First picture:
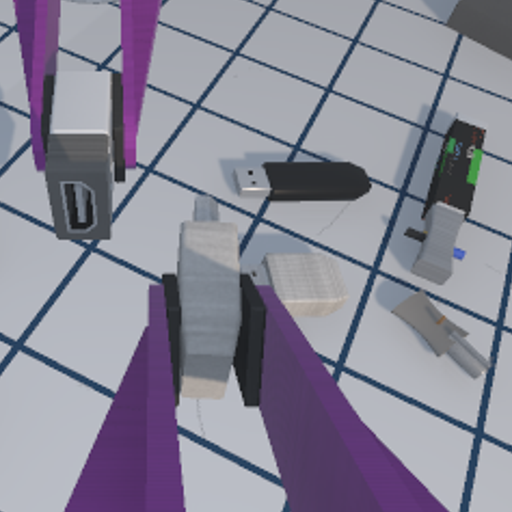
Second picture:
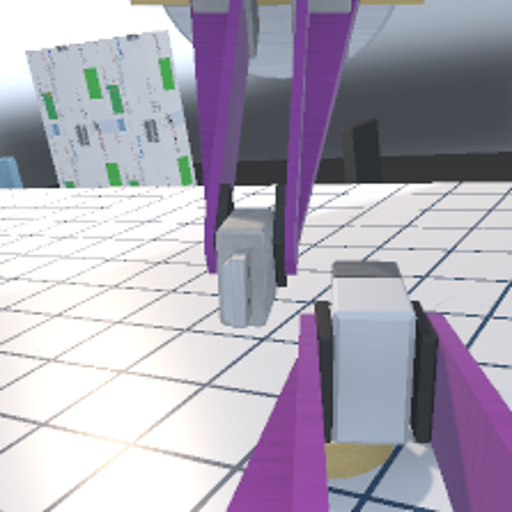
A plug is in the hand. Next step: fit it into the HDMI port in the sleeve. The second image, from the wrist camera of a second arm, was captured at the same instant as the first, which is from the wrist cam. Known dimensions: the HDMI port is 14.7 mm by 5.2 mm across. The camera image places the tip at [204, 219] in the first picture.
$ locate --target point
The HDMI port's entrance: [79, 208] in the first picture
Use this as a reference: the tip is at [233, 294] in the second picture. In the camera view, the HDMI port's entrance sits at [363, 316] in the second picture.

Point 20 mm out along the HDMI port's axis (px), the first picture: [74, 291]
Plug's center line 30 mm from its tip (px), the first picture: [205, 354]
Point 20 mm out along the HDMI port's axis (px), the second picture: [358, 286]
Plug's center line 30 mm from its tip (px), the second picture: [255, 251]
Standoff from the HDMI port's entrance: 5 mm
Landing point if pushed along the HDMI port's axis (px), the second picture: [230, 302]
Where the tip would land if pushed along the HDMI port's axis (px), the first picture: [203, 200]

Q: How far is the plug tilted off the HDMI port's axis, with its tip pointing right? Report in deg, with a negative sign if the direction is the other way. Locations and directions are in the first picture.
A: +3

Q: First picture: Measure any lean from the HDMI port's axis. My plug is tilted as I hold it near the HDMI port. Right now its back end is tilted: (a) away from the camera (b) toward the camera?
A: b

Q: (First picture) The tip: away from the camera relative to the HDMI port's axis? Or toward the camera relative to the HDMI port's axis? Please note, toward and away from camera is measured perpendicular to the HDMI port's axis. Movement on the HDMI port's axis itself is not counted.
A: Toward

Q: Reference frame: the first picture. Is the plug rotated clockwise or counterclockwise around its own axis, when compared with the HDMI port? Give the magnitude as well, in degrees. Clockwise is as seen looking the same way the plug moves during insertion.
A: 0°

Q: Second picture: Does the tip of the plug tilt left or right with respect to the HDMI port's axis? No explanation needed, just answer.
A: Left

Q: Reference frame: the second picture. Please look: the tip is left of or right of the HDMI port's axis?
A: Left
